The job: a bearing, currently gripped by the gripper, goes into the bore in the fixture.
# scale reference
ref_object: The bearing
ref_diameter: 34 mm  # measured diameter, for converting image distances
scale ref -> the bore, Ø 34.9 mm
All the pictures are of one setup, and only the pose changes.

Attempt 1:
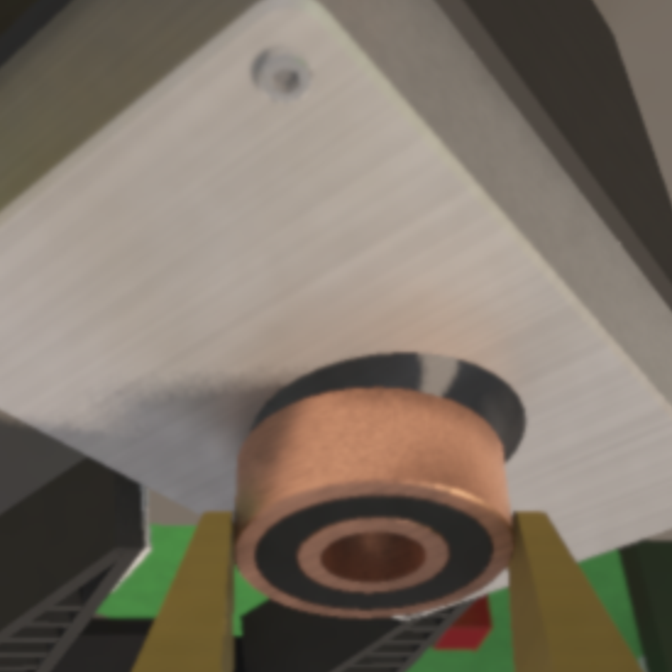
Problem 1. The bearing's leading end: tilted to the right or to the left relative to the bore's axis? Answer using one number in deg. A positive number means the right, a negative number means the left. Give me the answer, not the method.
+2

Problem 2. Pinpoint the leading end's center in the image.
[369, 470]

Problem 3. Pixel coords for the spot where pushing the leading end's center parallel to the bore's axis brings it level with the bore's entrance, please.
[367, 456]

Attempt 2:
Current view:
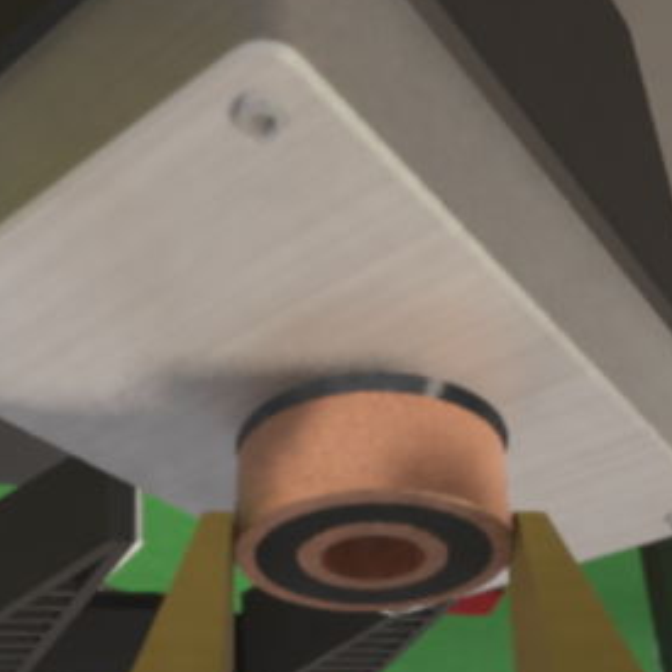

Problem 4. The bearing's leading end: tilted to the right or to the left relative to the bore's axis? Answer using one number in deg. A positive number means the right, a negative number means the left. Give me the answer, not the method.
0

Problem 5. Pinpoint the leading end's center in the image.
[369, 468]

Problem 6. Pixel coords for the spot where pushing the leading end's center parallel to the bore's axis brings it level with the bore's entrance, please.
[369, 453]

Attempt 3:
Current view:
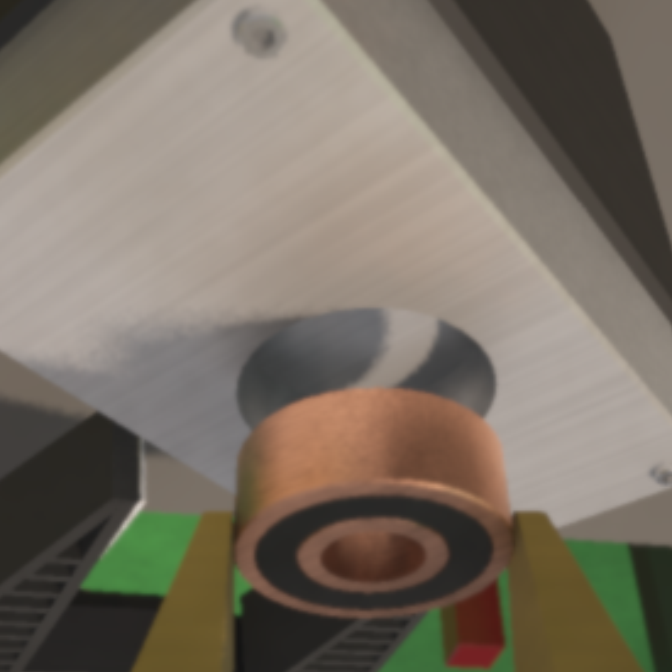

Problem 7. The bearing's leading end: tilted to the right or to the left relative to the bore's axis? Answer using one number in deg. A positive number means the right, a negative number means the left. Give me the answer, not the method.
0

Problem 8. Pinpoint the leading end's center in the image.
[369, 470]

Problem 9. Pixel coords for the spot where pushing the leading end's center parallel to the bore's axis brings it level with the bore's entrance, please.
[365, 397]

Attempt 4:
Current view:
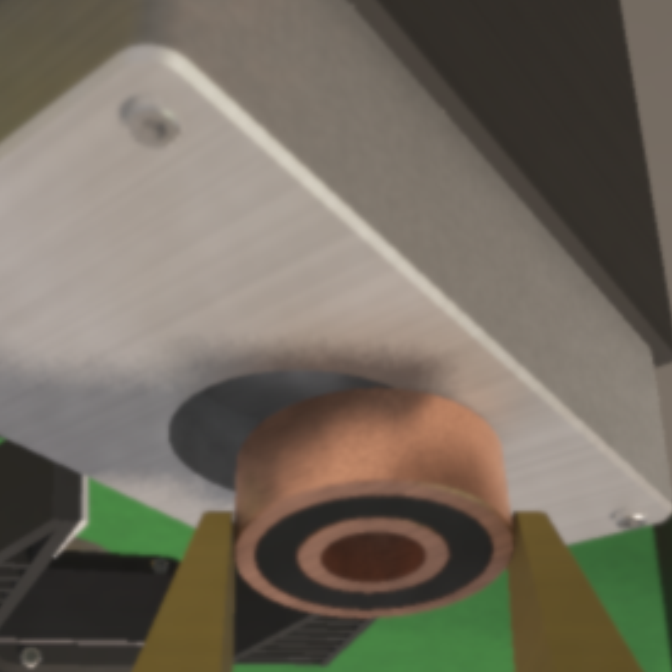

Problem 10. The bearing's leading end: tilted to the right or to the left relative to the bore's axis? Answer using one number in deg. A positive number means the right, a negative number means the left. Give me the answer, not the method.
-2

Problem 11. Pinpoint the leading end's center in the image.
[369, 470]

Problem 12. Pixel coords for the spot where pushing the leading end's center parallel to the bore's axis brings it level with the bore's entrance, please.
[369, 455]
